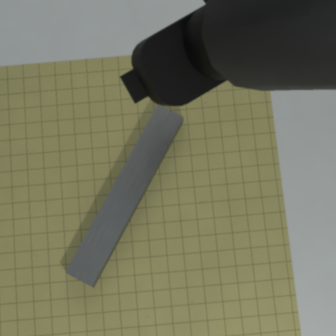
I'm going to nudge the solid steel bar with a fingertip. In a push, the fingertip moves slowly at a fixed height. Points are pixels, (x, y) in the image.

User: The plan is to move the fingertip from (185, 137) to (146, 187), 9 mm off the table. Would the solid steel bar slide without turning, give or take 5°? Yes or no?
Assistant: Yes
